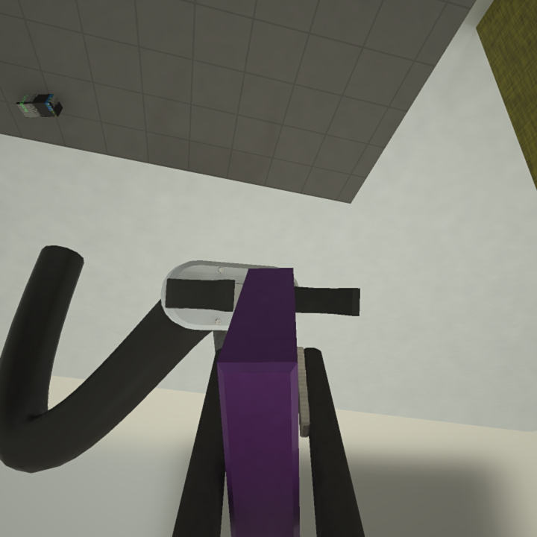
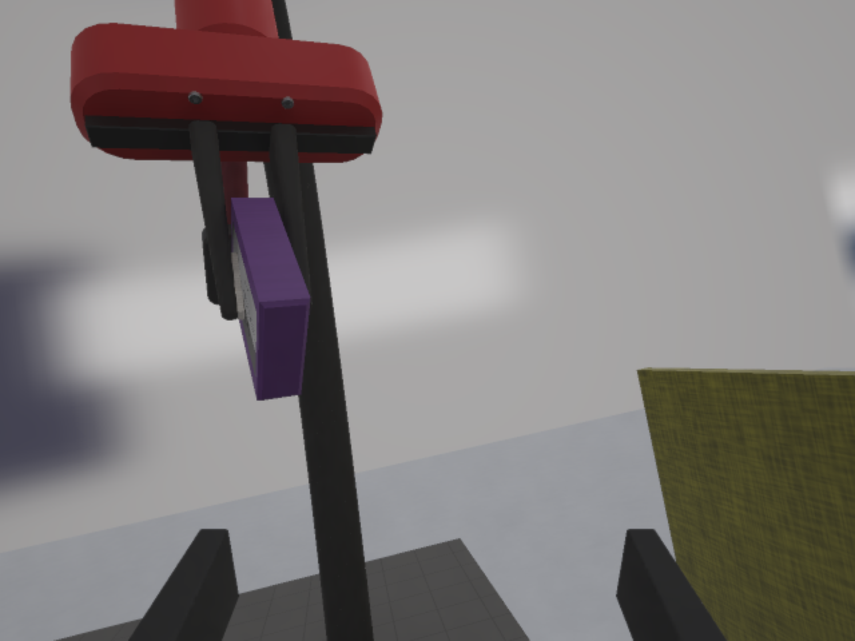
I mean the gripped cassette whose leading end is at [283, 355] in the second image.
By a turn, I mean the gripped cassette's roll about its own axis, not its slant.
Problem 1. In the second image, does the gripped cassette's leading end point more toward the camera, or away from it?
toward
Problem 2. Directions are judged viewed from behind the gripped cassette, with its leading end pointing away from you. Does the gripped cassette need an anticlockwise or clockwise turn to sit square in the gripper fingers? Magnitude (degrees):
clockwise, 2°
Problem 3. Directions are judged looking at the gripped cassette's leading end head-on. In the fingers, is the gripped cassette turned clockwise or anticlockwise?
clockwise
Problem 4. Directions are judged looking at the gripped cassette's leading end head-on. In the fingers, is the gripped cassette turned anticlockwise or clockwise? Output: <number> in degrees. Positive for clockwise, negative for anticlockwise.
2
